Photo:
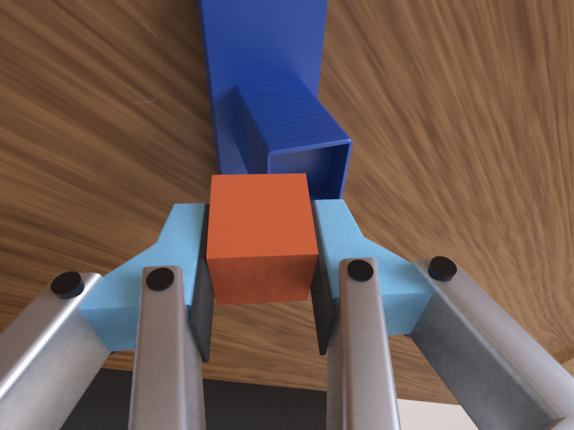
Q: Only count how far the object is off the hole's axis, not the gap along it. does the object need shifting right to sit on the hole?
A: yes

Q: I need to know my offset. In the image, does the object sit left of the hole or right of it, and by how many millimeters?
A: Left of it, 15 mm

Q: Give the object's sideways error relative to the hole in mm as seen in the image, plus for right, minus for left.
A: -15 mm

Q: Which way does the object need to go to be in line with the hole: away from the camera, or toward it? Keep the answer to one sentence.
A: It needs to go away from the camera.

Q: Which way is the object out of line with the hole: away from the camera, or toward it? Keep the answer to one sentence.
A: It is out of line toward the camera.

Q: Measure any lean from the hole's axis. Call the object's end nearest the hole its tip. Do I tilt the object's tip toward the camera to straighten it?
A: No.

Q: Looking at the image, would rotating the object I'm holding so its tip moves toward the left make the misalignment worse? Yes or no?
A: No
